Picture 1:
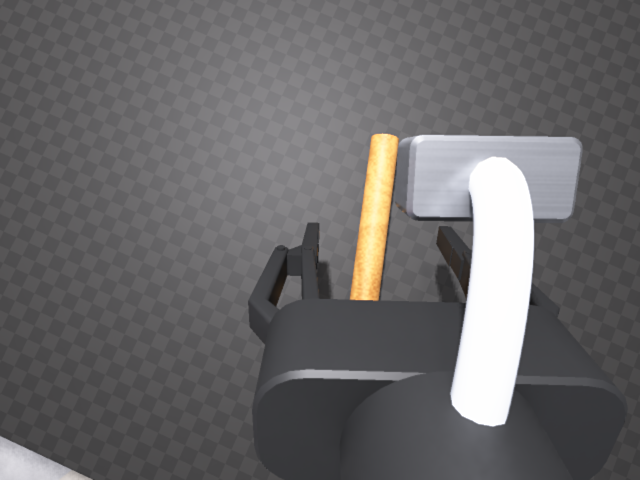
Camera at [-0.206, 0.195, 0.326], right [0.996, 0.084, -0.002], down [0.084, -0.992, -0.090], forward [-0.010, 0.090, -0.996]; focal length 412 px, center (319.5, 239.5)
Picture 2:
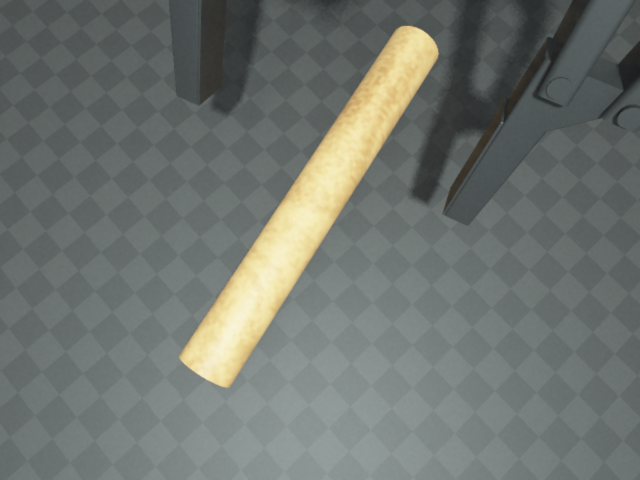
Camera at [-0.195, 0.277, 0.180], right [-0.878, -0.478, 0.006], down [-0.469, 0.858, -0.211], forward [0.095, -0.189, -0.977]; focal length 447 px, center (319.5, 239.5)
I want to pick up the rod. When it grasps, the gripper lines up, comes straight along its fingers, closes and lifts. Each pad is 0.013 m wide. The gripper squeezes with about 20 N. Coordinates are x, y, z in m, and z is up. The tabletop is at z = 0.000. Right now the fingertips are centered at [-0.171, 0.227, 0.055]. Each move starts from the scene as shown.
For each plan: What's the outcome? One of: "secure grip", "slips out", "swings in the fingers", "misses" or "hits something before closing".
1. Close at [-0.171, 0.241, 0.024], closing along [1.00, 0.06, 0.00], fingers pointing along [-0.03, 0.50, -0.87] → slips out
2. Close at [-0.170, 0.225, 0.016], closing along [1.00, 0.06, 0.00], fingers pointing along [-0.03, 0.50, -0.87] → secure grip
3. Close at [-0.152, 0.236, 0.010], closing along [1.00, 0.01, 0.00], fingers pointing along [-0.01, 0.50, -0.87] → secure grip
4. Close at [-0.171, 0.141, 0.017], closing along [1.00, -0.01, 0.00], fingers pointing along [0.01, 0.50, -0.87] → misses
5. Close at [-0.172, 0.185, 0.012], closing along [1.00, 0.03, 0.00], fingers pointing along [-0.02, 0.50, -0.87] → secure grip
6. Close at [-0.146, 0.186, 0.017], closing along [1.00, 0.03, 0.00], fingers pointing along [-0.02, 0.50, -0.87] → secure grip
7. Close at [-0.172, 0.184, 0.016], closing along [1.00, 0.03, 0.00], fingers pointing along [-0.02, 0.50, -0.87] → secure grip
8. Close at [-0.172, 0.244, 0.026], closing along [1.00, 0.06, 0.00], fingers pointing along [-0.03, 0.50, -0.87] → misses
